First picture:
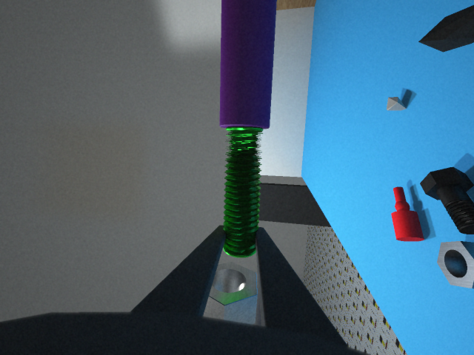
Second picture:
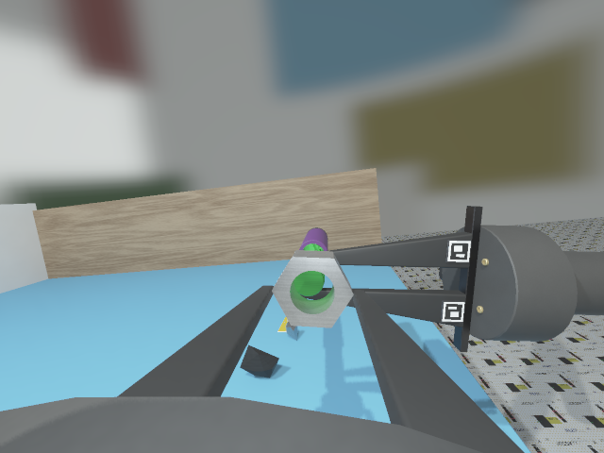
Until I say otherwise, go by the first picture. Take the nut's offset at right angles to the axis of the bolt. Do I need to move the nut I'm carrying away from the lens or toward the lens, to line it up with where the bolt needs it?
I need to move it away from the lens.
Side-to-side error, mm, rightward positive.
-7.3 mm
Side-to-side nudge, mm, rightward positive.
7.3 mm
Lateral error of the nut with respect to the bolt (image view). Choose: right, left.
Left
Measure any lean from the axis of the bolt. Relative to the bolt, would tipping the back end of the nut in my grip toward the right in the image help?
Yes
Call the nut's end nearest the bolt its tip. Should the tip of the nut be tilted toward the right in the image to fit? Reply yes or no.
no
